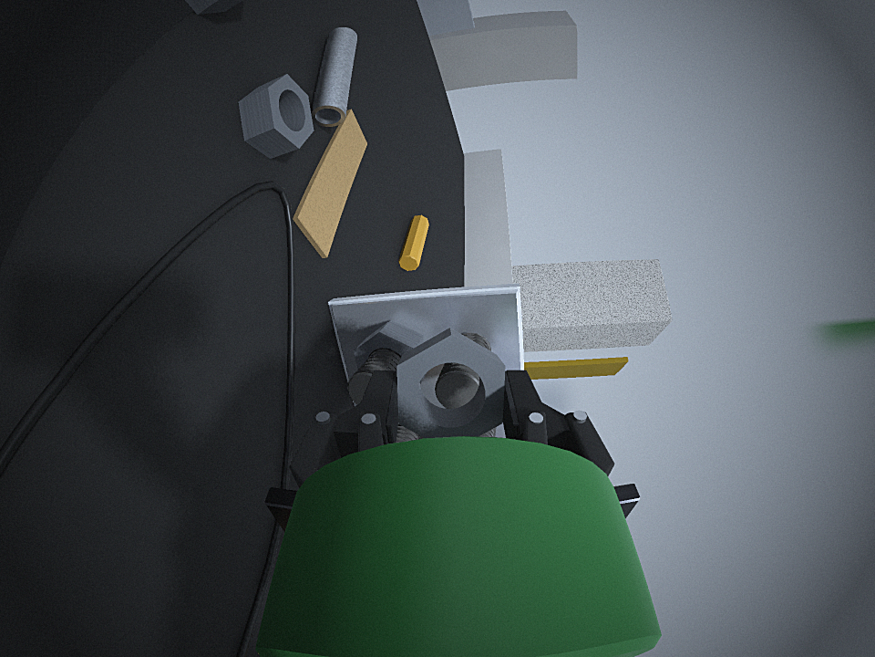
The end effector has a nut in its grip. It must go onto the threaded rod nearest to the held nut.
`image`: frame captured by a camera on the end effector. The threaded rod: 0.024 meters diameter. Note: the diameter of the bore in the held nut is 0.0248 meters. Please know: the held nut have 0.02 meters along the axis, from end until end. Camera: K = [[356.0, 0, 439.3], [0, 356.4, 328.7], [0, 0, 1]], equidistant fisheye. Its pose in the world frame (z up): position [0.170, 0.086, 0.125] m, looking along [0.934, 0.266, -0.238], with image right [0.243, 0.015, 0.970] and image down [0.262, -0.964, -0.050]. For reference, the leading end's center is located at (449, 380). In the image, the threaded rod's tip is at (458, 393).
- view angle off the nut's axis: 16°
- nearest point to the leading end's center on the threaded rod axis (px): (452, 413)
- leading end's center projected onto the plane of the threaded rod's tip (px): (456, 362)

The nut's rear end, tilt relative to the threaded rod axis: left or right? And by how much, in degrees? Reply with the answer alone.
right, 7°

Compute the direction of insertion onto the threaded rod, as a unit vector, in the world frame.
[0.80, 0.59, 0.00]

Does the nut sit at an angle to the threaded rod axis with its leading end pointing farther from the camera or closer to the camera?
farther

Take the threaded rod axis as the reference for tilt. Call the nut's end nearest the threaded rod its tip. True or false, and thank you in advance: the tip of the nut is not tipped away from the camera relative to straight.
False

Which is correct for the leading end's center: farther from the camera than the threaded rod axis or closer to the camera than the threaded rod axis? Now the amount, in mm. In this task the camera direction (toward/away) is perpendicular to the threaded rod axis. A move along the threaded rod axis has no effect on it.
closer, 15.3 mm

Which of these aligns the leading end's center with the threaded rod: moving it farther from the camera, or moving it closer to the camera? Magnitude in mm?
farther, 15.3 mm

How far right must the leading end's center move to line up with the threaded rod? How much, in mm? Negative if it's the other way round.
5.5

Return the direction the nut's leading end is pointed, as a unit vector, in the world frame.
[0.89, 0.39, -0.23]
